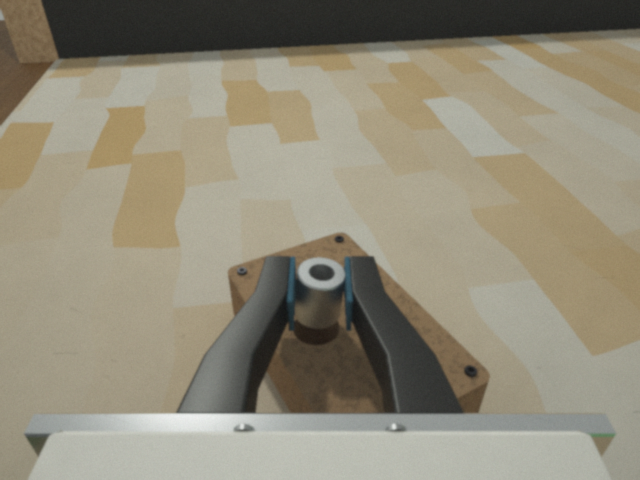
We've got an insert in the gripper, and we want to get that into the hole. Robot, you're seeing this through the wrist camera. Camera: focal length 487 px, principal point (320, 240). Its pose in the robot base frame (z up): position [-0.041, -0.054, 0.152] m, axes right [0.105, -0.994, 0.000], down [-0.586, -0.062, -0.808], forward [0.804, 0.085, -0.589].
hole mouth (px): (316, 327)
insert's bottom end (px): (316, 311)
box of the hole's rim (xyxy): [292, 310, 339, 345]
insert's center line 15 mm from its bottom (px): (320, 279)
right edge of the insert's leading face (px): (339, 312)
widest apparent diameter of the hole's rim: 47 px
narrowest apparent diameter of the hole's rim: 34 px
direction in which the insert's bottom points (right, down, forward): [-0.09, 0.80, 0.59]
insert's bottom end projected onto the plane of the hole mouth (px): (316, 324)
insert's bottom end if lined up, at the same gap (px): (316, 313)
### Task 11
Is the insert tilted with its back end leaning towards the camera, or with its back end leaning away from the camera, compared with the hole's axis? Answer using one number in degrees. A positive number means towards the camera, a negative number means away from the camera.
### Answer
+0.4
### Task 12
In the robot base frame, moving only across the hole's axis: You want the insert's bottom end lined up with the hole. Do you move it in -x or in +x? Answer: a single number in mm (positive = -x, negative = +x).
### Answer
+1.2
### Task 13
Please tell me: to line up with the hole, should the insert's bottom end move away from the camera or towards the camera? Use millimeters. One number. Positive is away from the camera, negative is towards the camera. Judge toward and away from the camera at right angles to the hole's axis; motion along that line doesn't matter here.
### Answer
-1.2
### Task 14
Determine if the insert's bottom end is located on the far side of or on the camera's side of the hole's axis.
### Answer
far side
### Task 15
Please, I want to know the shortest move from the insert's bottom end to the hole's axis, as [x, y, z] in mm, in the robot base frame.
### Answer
[-1.2, 0.1, 0.0]
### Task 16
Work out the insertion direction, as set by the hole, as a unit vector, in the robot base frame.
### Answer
[0.00, 0.00, -1.00]
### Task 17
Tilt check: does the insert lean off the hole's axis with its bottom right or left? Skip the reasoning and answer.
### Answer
left
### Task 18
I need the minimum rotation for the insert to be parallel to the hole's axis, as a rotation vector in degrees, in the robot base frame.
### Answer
[-5, 0, 0]
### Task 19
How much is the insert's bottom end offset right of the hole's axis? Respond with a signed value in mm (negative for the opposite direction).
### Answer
+0.2
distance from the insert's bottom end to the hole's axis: 1.2 mm
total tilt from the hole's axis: 5.4°
